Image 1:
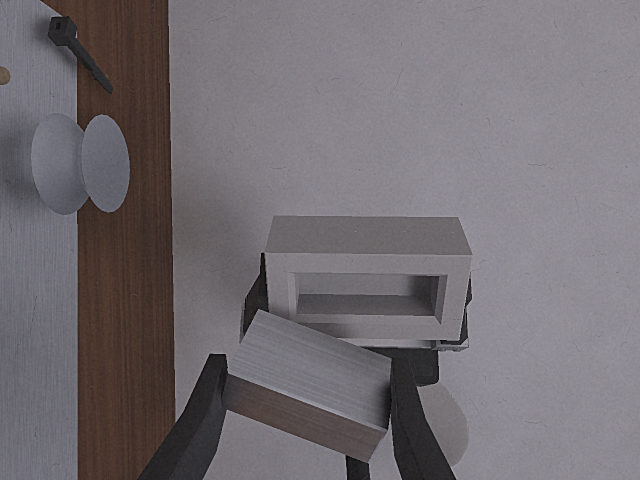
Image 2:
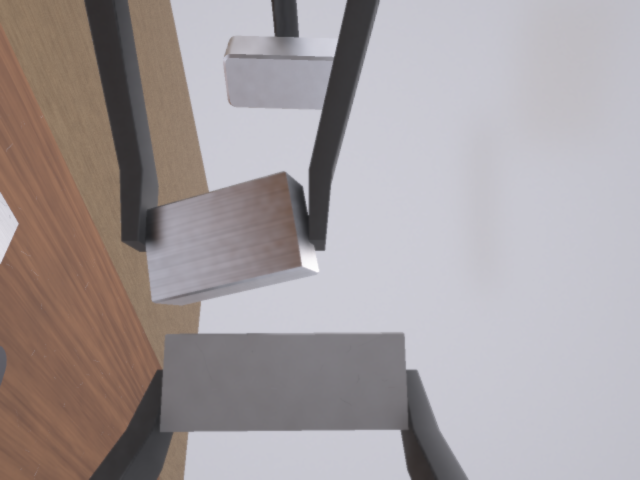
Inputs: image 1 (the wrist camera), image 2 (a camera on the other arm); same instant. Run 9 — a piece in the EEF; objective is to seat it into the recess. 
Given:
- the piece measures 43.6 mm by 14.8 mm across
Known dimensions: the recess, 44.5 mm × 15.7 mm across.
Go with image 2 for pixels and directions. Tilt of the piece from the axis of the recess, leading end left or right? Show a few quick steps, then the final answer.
Leading end at (236, 288)
20 mm back along its center line: (226, 219)
If it were straight, that would be at (238, 218)
The difference has a component of 12.2 px left
At about 3.58 px/mm, that's 12.2 / 3.58 = 3.4 mm
Its back end leans asin(3.4 / 20) = 10° that way, so its leading end points right
=> Right
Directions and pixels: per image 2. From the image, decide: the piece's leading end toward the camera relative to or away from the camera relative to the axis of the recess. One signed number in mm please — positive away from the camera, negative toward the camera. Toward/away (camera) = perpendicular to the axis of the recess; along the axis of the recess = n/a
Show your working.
Image 2: leading end at (236, 288), recess at (288, 335)
Image 1: leading end at (321, 350), recess at (366, 299)
Let g be the gap along the axis, d the offset away from image 2's camera, and s the offset to the right in image 2
s ≈ -14.6 mm
In image 2 it looks 12.5 mm out along the axis: 1.0 g - 0.03 d = 12.5
In image 1 it looks 14.8 mm out along the axis: 0.6 g - 0.8 d - 0.02 s = 14.8
Solving: g = 12.2 mm, d = -9.0 mm
=> -9.0
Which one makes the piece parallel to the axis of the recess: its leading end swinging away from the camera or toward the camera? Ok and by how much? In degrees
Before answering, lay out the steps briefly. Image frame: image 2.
Leading end at (236, 288)
20 mm back along its center line: (226, 219)
If it were straight, that would be at (238, 218)
The difference has a component of 0.5 px away from the camera
At about 0.91 px/mm, that's 0.5 / 0.91 = 0.5 mm
Its back end leans asin(0.5 / 20) = 1° that way, so its leading end points toward the camera
=> Away, 1°
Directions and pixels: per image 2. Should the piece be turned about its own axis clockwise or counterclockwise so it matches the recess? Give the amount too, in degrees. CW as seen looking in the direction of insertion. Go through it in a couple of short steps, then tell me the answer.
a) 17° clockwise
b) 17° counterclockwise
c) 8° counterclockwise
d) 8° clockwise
Across its leading end, its midline runs from (169, 304) to (309, 272)
Matched to the recess, that would run from (159, 302) to (312, 275)
So it's rolled about 17° clockwise
=> b
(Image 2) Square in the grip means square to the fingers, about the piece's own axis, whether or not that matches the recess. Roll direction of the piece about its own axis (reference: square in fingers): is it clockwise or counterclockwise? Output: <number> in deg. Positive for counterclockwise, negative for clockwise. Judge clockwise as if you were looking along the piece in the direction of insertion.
-17
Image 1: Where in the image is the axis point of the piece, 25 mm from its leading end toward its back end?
(300, 414)
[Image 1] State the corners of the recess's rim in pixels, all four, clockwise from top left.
(294, 277), (440, 279), (435, 320), (295, 317)
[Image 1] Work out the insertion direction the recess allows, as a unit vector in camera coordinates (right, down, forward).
[0.04, -0.51, 0.86]
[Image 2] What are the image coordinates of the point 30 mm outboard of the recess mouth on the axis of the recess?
(288, 233)
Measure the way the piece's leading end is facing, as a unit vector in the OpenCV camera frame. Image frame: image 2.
[0.18, 0.96, -0.22]
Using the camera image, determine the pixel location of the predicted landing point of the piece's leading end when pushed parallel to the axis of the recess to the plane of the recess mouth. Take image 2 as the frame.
(235, 334)
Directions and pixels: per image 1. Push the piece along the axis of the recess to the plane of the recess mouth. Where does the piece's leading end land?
(322, 324)
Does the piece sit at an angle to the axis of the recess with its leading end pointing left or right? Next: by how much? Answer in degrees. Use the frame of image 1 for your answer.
Right, 10°
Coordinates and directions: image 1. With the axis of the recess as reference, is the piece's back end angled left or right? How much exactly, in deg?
Left, 10°
